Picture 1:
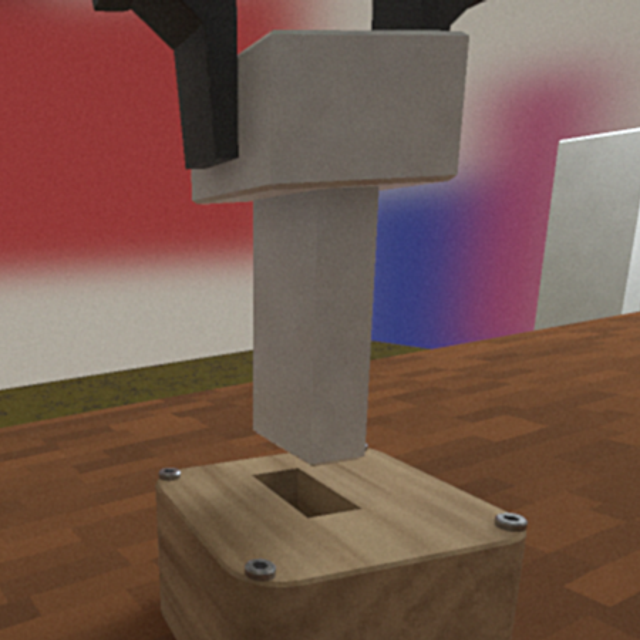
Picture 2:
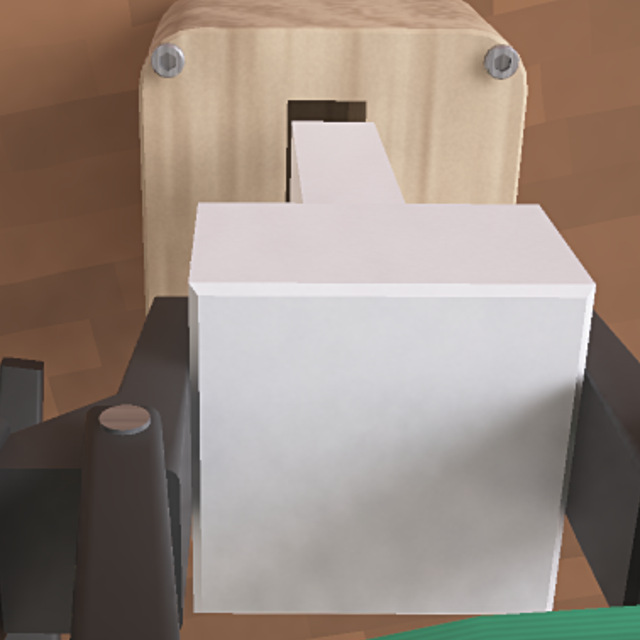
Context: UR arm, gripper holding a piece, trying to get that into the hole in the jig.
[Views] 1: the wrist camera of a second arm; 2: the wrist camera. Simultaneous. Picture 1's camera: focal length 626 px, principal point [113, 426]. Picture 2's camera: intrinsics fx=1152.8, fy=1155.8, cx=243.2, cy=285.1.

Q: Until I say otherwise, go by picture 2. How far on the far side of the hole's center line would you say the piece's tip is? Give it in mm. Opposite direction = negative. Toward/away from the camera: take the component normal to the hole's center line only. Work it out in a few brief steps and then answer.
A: Picture 2: leading end at [329, 201], hole at [324, 179]
Picture 1: leading end at [304, 446], hole at [302, 490]
Let g be the gap along the axis, d the offset away from picture 2's camera, and s the offset to the right in picture 2
s ≈ 0.1 mm
In picture 2 it looks 3.9 mm out along the axis: 0.32 g + 0.95 d = 3.9
In picture 1 it looks 11.1 mm out along the axis: 0.92 g - 0.28 d + 0.26 s = 11.1
Solving: g = 12.1 mm, d = 0.0 mm
So: 0.0
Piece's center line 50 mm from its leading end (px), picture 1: [309, 238]
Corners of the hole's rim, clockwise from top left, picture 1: [251, 475], [298, 467], [362, 508], [307, 518]
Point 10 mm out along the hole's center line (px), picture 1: [303, 453]
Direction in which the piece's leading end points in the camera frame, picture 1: [0.06, 0.96, 0.28]
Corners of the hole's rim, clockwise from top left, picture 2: [287, 100], [366, 100], [359, 254], [284, 253]
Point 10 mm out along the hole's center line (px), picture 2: [328, 197]
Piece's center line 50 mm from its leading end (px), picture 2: [353, 321]
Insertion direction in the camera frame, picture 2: [0.00, -0.39, 0.92]
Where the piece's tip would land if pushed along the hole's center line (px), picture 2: [325, 180]
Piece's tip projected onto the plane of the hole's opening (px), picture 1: [303, 490]
